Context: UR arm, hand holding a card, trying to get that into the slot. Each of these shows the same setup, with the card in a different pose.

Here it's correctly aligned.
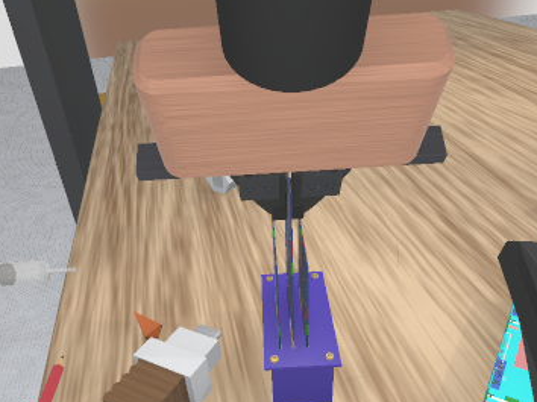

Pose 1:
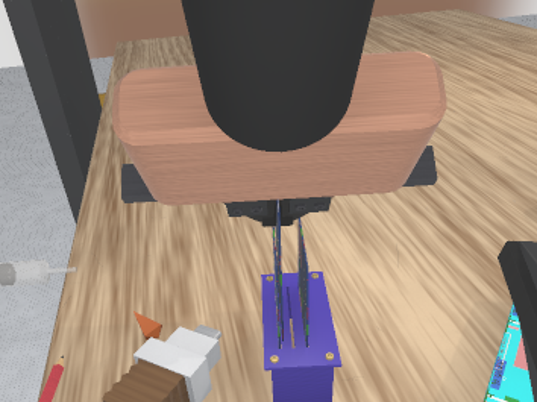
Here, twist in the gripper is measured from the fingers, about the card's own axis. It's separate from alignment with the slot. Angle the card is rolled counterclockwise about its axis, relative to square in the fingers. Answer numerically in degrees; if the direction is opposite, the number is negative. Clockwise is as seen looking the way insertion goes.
0
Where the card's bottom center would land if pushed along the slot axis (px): (280, 309)
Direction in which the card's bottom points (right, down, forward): [0.05, 0.70, 0.71]

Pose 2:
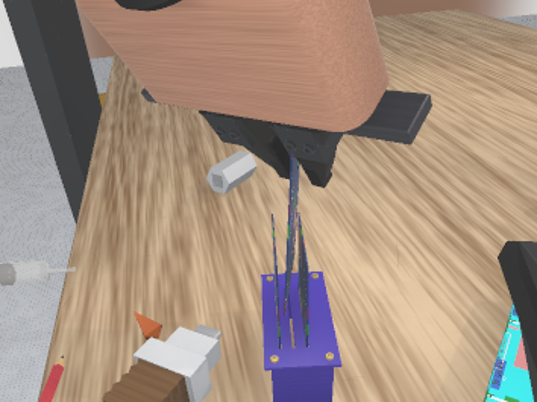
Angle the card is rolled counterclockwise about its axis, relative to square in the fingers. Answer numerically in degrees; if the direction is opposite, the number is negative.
32
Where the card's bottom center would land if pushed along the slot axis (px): (290, 324)
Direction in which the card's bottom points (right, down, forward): [-0.01, 0.79, 0.61]

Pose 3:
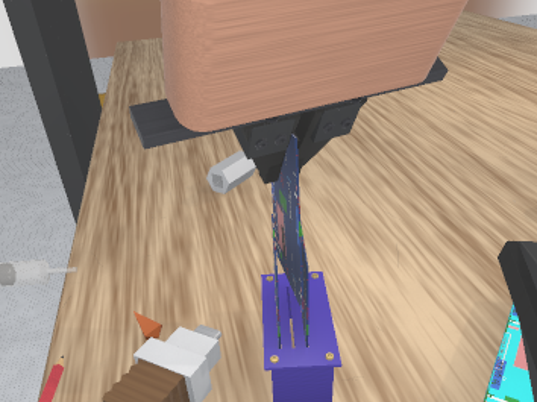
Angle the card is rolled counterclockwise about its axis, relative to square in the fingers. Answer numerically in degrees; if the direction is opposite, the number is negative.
-12
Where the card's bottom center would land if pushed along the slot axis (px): (290, 322)
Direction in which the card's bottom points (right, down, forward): [0.08, 0.80, 0.59]

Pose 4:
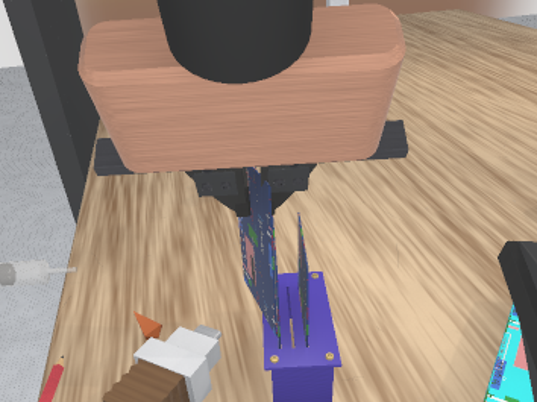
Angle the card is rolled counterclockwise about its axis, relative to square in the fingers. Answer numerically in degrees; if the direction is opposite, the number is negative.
18
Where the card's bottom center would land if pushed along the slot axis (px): (260, 317)
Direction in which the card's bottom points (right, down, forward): [0.05, 0.80, 0.60]

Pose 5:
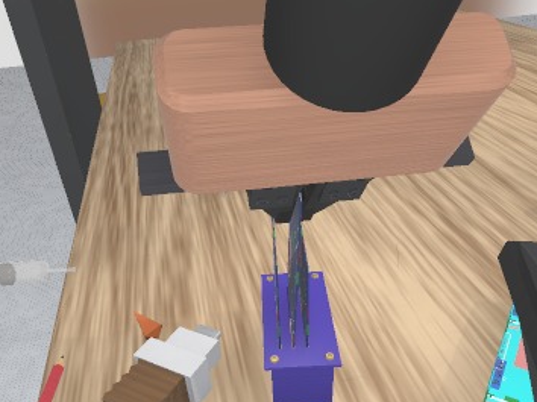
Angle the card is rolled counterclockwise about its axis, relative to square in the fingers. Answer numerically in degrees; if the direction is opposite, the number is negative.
-9
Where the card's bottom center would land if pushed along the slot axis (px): (291, 326)
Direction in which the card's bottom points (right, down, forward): [0.01, 0.74, 0.67]

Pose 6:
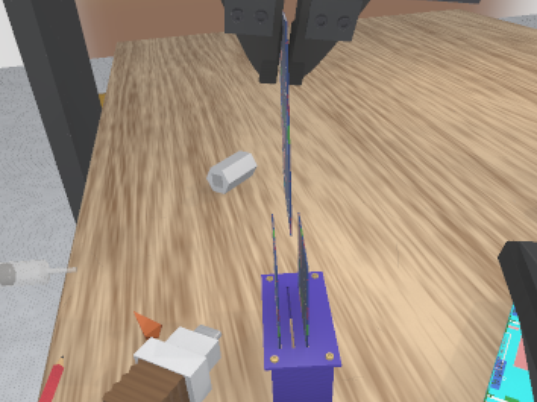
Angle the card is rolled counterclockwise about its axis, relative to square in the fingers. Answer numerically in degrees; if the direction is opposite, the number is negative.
0
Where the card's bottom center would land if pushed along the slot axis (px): (290, 314)
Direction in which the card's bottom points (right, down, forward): [0.06, 0.80, 0.60]
